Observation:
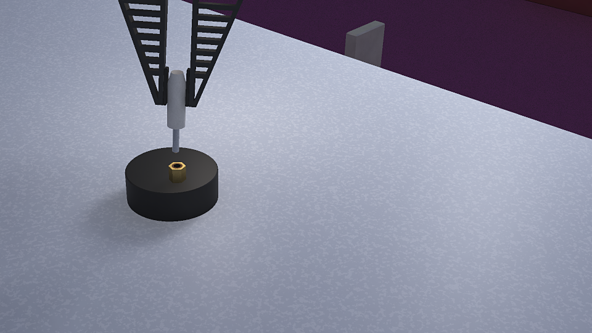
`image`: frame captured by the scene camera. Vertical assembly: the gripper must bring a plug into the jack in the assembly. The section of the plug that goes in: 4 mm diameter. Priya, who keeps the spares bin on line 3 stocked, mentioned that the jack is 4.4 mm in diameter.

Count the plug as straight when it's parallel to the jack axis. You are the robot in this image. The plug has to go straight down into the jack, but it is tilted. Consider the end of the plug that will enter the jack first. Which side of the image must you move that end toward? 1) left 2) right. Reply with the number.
2
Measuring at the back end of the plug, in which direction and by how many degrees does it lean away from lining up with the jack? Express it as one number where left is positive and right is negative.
-3°
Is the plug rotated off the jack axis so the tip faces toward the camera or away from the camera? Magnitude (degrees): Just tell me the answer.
2° toward
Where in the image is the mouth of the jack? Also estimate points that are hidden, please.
[177, 165]
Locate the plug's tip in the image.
[175, 152]
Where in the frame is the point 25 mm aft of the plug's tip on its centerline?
[176, 114]
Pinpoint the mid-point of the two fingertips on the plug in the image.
[176, 104]
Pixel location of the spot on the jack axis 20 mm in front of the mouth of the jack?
[176, 137]
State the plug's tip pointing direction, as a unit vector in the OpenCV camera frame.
[-0.09, 0.88, 0.47]
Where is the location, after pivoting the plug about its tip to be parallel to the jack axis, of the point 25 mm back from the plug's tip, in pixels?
[174, 115]
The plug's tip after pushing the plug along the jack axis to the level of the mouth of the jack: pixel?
[176, 166]
